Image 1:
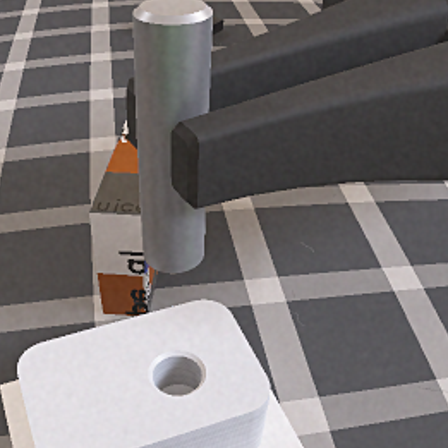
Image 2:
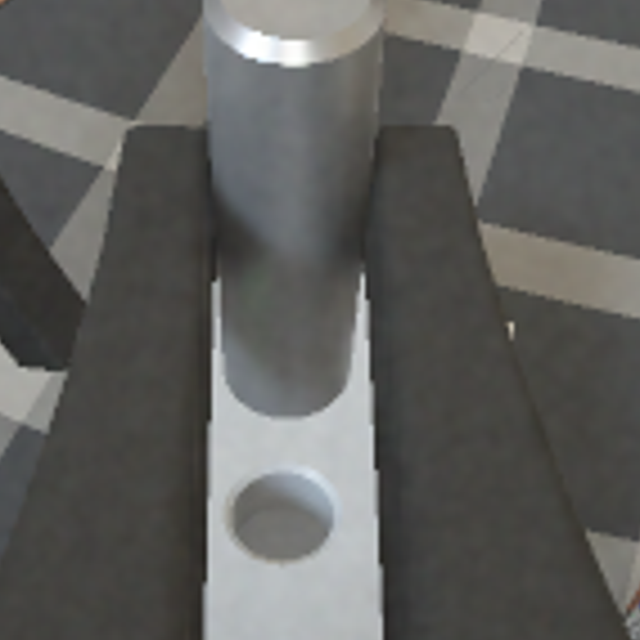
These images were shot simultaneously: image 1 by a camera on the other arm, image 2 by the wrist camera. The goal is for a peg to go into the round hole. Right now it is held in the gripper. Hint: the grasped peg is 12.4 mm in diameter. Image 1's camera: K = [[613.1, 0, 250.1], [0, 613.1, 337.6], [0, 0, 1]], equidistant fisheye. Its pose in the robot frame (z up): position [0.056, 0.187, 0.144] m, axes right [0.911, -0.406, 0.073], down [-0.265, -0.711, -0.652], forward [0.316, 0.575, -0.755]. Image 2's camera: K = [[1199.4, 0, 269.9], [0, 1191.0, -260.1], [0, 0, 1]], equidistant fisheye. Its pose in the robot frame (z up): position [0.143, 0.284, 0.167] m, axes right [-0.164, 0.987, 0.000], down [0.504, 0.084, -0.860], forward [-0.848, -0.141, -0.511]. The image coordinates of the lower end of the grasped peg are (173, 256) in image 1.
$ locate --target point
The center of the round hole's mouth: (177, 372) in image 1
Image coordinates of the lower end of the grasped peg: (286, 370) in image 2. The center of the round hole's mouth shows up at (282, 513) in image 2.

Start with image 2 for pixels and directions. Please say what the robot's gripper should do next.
It's lined up and straight, so guide it straight in.
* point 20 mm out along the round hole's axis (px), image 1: (175, 318)
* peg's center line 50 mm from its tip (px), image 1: (172, 19)
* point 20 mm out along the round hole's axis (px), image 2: (284, 448)
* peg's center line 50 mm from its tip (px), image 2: (294, 12)
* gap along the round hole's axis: 38.7 mm
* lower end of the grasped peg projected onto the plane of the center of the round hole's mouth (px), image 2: (283, 512)
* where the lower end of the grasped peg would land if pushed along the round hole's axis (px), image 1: (176, 372)
